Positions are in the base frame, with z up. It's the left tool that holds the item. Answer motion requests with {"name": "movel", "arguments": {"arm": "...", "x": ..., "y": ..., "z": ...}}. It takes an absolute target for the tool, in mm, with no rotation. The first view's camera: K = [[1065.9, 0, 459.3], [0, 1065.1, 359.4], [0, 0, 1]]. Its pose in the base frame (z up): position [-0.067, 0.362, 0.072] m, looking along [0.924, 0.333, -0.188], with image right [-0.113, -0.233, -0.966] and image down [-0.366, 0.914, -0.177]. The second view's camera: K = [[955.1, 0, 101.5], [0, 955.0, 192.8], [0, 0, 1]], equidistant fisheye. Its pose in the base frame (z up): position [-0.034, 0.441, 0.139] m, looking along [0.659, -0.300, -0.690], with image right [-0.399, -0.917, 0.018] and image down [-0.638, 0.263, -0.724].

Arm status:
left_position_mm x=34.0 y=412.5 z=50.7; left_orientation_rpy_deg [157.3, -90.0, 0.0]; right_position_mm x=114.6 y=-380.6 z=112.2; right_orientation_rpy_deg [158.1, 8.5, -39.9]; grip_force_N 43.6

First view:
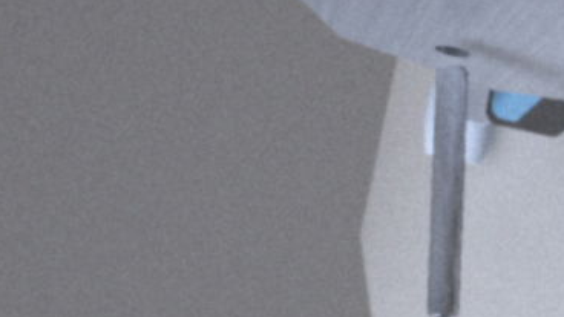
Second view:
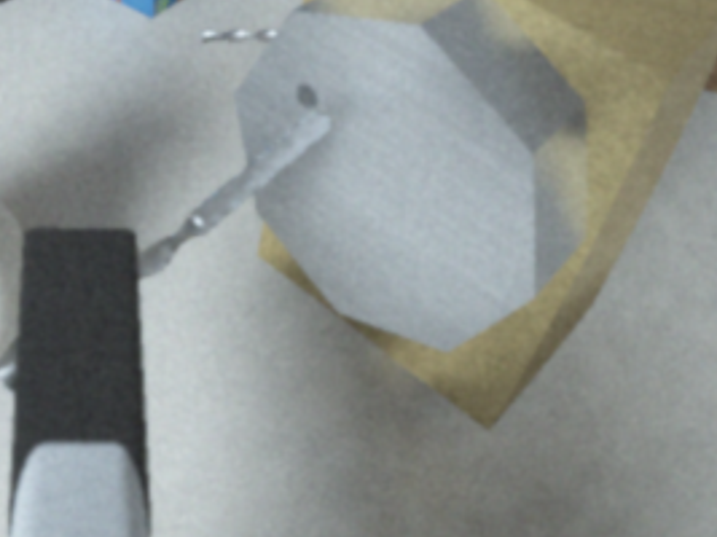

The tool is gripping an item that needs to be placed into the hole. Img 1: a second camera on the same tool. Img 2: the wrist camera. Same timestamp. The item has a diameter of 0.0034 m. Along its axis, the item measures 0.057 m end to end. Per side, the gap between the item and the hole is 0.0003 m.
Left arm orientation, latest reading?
[157.3, -90.0, 0.0]
